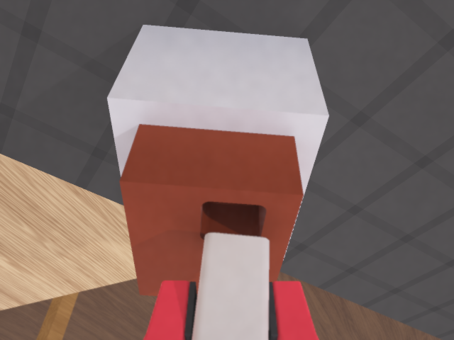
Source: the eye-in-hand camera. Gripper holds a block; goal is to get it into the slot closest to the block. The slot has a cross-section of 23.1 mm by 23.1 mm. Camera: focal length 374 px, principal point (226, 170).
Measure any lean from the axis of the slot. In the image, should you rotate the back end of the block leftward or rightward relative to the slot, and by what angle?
Rightward, 2.4°
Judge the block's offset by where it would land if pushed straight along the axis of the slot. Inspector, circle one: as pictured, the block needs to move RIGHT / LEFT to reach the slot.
Left
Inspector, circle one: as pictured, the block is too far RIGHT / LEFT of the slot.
Right
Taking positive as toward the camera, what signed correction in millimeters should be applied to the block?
+4.9 mm
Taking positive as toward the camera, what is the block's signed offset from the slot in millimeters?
-4.9 mm
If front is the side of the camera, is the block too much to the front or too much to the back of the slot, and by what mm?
Too much to the back, 4.9 mm.
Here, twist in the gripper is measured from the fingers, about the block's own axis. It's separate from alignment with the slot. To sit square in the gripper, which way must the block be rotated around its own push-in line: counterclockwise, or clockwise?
It must be rotated counterclockwise, by 3.6 degrees.
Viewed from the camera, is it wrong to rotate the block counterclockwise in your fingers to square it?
No
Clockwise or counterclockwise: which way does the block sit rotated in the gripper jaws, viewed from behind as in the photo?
Clockwise
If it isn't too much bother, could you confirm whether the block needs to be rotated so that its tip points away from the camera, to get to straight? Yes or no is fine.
Yes
